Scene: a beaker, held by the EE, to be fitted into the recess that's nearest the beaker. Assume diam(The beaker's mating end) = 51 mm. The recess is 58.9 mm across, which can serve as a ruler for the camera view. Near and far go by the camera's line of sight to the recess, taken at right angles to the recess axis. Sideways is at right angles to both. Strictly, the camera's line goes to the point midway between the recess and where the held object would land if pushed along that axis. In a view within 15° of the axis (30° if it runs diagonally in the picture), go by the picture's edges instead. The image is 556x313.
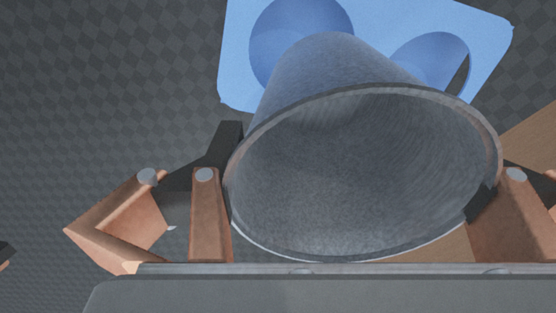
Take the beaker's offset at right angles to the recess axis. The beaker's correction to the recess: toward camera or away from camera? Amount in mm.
Toward camera, 9.4 mm.
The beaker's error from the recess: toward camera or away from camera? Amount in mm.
Away from camera, 9.4 mm.
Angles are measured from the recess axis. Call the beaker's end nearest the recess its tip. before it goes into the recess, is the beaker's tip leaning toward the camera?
yes
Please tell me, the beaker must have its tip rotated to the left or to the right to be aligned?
To the left.
